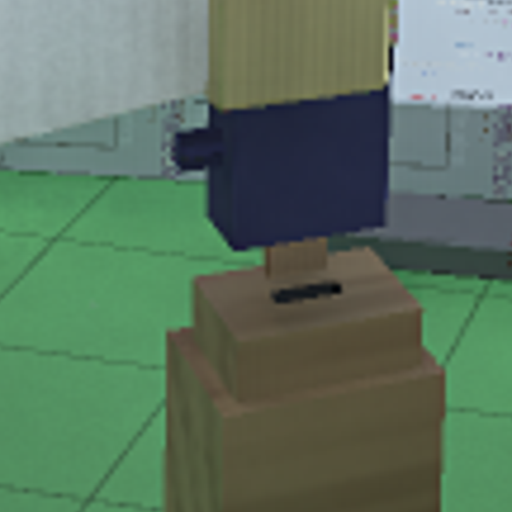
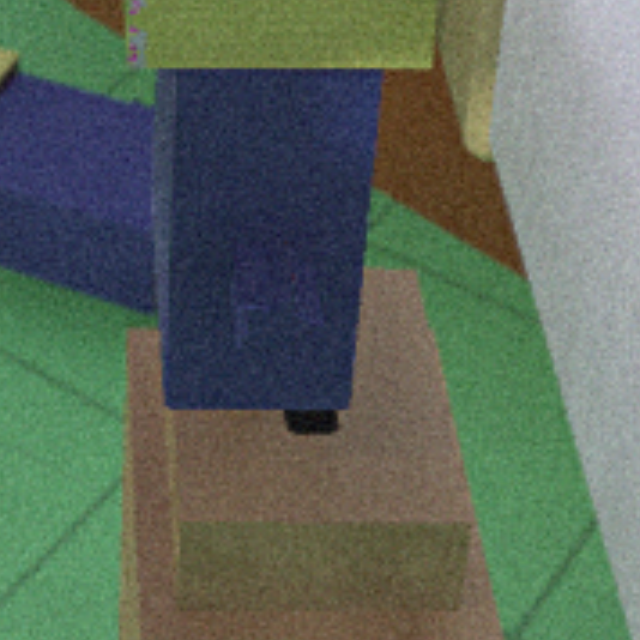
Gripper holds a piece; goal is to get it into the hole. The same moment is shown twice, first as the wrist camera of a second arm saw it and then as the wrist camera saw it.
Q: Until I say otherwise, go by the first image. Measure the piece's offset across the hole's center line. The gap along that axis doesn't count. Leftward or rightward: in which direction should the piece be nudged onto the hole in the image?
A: Rightward
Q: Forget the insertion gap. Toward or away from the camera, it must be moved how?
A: Toward the camera
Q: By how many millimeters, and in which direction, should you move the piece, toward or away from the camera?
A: 3.5 mm toward the camera
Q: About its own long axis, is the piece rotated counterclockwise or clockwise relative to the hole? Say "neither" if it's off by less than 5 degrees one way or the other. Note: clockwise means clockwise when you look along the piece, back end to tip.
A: neither
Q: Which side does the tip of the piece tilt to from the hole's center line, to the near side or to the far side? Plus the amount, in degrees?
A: 0 degrees
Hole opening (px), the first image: [306, 292]
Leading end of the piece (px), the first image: [294, 270]
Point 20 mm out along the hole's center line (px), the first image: [312, 110]
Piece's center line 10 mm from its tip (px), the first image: [297, 181]
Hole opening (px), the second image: [306, 385]
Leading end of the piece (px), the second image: [240, 376]
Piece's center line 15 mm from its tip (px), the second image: [253, 161]
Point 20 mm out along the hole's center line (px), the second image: [330, 94]
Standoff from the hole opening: 0.7 mm
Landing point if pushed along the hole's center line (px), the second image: [239, 385]
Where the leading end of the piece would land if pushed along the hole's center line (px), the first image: [294, 276]
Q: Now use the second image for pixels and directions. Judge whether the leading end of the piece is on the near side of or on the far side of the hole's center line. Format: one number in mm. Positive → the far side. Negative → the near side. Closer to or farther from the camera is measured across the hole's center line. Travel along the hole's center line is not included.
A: -0.5
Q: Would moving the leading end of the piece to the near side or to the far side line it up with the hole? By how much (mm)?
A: 0.5 mm to the far side
